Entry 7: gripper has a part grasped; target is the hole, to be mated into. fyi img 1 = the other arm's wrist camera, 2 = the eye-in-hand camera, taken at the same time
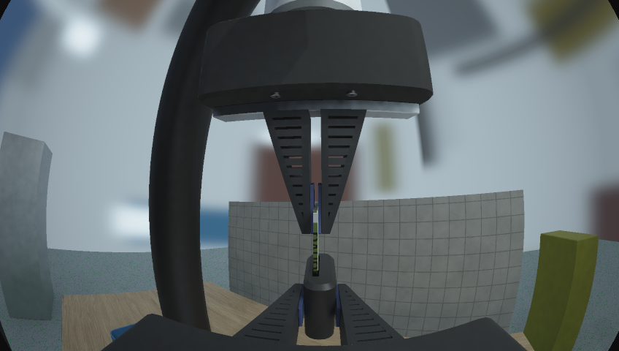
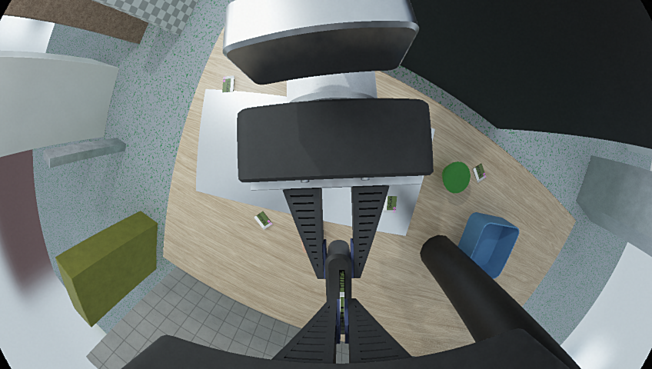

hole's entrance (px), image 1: (316, 265)
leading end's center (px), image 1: (316, 262)
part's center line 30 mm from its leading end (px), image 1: (316, 211)
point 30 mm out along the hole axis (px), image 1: (316, 213)
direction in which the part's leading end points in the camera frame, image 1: [0.01, 1.00, 0.06]
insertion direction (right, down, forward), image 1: [0.01, 1.00, 0.06]
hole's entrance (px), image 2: (342, 288)
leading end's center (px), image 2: (342, 289)
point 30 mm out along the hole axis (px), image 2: (342, 313)
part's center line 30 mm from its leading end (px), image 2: (342, 314)
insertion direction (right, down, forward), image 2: [0.07, -0.01, 1.00]
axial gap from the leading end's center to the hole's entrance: 0.14 cm
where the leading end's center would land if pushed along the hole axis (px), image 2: (342, 288)
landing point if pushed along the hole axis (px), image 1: (316, 265)
